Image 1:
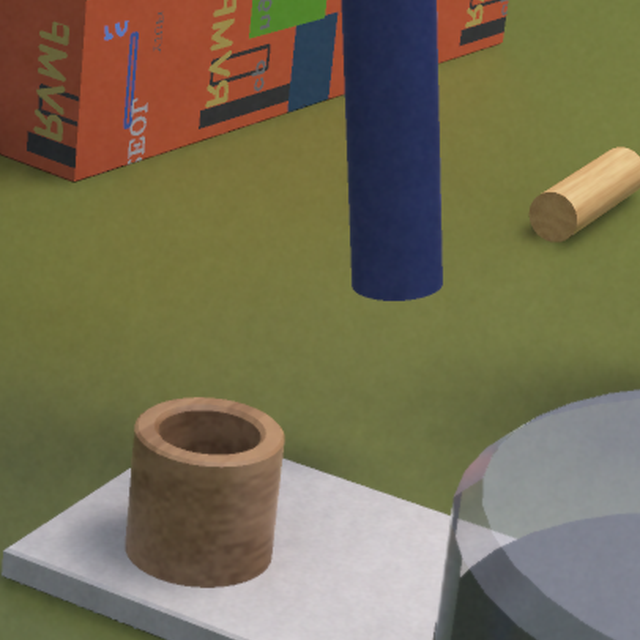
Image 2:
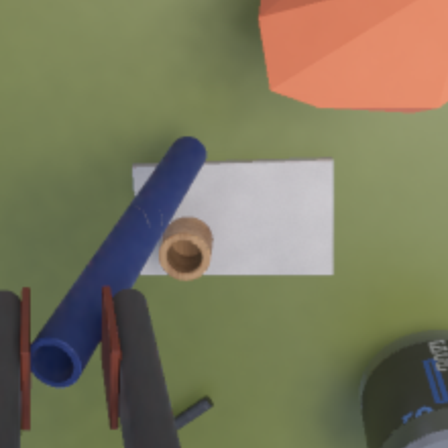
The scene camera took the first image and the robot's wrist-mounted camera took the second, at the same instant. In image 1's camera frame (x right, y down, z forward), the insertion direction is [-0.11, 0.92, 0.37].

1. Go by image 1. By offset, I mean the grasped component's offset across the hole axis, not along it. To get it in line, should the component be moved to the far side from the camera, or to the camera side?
To the camera side, 34 mm.
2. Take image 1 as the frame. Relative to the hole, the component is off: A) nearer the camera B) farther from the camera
B
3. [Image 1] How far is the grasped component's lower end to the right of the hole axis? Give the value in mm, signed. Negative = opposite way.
22
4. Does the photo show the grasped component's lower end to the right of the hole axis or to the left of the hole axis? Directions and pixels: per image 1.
Right
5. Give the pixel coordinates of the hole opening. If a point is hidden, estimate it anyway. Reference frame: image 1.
x=210, y=429
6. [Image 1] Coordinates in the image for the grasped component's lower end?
x=397, y=284
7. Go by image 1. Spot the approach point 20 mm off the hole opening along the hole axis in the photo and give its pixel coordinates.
x=224, y=276
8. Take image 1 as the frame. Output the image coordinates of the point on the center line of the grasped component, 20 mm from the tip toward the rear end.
x=393, y=141
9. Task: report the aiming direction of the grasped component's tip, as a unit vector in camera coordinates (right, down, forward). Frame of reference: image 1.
[0.03, 0.93, 0.36]
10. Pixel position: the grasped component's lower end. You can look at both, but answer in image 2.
x=188, y=153
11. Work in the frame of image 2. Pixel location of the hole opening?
x=184, y=257
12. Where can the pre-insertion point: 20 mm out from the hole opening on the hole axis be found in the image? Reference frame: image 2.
x=178, y=281
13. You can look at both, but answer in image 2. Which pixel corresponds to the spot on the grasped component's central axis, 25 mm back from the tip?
x=170, y=181
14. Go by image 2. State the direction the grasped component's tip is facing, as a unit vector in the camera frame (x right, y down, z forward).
[0.35, -0.39, 0.85]
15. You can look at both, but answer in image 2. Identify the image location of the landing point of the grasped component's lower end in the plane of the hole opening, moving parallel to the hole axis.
x=190, y=147
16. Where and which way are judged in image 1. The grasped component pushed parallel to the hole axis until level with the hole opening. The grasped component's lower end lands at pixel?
x=390, y=335
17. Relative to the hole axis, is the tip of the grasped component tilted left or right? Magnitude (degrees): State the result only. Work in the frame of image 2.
Right, 7°
